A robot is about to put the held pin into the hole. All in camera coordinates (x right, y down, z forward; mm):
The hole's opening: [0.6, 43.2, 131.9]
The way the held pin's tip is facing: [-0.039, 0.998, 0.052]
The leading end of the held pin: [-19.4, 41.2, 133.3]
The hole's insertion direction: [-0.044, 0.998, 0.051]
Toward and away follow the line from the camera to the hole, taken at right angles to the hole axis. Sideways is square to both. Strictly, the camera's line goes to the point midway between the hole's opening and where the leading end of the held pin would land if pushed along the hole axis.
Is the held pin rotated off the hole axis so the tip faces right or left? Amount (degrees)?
0°

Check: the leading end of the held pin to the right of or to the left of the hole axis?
left

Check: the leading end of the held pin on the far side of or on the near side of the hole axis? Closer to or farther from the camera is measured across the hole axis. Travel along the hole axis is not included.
far side
